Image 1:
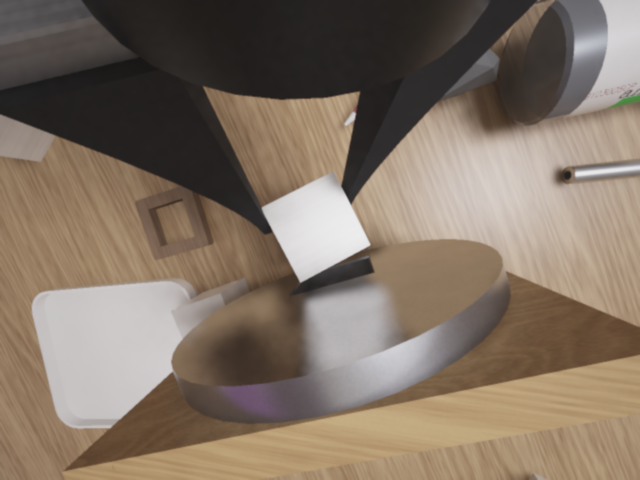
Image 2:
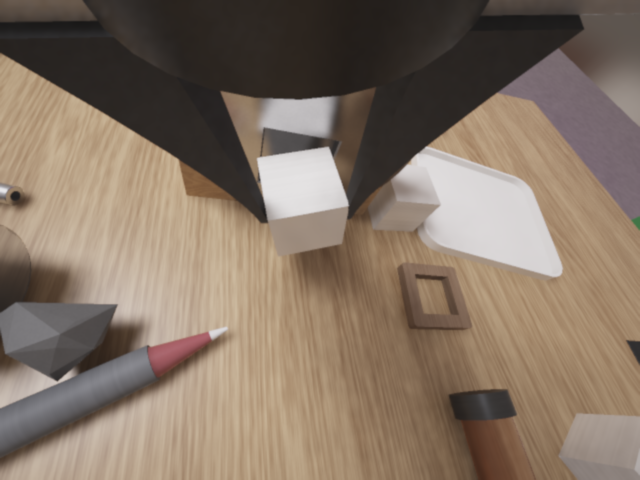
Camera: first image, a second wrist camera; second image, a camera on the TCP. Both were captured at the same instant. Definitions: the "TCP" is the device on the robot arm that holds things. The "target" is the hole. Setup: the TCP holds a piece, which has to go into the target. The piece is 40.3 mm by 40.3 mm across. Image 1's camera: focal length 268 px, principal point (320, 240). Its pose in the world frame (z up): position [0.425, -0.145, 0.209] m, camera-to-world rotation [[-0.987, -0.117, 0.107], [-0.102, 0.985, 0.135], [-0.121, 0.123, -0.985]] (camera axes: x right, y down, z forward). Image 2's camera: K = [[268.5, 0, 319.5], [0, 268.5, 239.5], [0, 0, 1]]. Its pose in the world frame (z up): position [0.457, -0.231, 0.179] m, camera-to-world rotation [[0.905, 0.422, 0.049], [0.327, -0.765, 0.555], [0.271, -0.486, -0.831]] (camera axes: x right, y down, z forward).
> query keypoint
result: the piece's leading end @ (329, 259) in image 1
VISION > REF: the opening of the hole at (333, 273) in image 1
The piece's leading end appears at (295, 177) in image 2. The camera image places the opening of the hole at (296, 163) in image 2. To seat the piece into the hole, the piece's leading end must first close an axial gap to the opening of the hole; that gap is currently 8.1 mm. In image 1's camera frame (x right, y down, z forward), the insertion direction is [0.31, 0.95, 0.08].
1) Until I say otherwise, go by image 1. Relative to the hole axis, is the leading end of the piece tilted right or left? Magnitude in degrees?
right, 9 degrees
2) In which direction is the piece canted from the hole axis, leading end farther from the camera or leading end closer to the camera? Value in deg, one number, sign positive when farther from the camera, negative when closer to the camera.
0
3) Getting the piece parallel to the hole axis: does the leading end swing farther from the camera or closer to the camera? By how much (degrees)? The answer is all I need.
0 degrees
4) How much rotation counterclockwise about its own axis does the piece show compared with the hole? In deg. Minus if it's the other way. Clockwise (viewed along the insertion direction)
15
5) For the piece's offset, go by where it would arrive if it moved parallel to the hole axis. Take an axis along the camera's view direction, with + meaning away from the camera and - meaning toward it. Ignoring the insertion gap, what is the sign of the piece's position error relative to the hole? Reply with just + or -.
+
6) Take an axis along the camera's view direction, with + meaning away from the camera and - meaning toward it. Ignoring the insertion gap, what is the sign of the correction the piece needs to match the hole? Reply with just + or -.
-
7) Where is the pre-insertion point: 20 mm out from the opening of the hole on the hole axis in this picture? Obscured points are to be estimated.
(322, 240)
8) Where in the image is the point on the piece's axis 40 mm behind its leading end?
(297, 197)
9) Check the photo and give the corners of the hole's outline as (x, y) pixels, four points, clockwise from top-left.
(305, 274), (367, 256), (372, 272), (290, 295)
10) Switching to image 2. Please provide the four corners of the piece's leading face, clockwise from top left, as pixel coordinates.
(257, 158), (328, 147), (326, 192), (268, 202)
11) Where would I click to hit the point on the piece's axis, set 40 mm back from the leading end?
(309, 231)
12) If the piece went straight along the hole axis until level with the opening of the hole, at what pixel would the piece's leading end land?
(295, 167)
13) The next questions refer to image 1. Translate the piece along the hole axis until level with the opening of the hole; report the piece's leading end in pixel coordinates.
(333, 272)
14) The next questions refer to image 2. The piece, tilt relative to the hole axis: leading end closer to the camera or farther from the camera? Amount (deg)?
0 degrees
